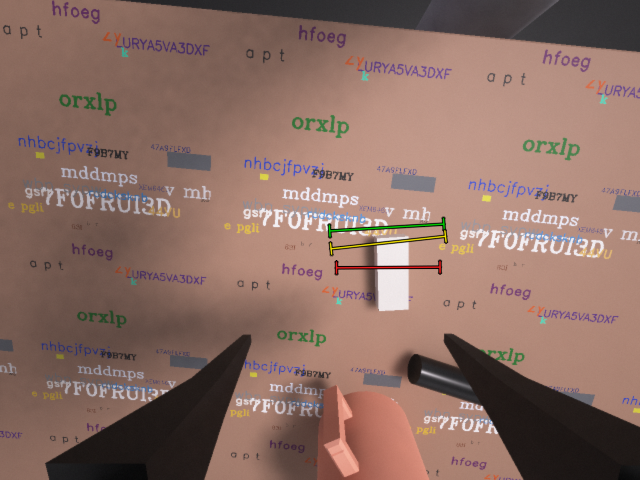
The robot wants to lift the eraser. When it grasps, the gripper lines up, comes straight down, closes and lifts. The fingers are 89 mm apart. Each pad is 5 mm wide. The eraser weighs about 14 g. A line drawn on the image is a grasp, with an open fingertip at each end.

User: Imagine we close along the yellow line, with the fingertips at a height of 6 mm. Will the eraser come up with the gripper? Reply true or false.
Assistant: true
